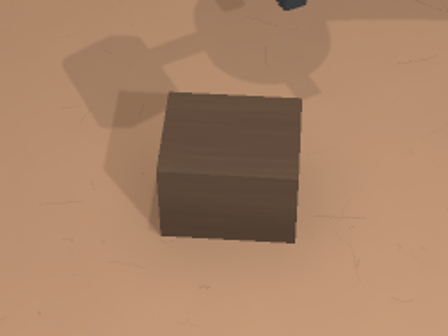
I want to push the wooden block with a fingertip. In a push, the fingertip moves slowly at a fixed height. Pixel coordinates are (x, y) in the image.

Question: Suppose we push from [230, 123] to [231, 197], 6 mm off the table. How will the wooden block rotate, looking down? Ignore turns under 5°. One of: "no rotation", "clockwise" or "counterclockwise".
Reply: no rotation
